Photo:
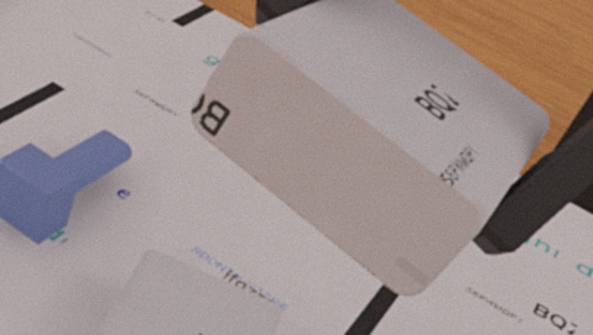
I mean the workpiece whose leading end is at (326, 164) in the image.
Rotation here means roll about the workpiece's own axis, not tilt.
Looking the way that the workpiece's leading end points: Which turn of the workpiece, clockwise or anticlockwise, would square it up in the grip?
anticlockwise
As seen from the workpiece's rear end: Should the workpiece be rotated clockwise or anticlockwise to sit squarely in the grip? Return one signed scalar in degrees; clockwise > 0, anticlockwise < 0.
-8.0
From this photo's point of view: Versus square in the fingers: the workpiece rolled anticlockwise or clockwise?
anticlockwise
